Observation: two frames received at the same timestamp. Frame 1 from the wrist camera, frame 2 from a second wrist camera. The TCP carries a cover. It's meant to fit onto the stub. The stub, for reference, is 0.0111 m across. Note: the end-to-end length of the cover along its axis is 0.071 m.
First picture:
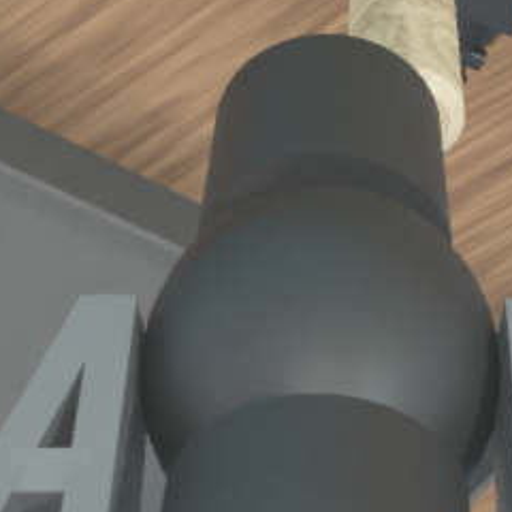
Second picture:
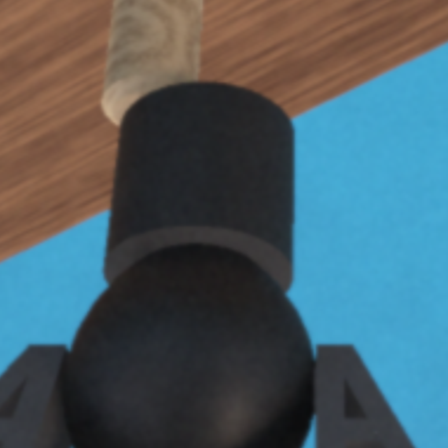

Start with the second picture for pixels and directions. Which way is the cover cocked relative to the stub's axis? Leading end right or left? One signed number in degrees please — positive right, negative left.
1
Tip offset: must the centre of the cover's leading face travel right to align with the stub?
no
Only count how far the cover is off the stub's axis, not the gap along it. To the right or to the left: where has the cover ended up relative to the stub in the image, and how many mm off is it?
To the right, 7 mm
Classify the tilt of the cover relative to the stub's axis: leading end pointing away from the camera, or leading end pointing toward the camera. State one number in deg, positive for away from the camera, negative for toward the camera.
-1
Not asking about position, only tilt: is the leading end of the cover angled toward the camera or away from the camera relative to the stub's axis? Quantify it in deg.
1 deg toward
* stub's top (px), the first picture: [405, 124]
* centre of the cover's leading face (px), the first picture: [328, 130]
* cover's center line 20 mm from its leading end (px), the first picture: [324, 269]
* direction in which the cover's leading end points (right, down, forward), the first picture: [-0.01, -0.52, 0.85]
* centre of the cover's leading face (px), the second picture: [208, 133]
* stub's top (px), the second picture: [148, 114]
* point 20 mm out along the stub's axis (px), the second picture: [135, 262]
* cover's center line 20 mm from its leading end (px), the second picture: [198, 285]
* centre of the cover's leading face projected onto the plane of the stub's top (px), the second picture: [208, 117]
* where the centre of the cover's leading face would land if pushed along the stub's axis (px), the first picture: [329, 116]
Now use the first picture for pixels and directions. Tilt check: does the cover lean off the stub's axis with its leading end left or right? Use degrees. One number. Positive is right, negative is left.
-1
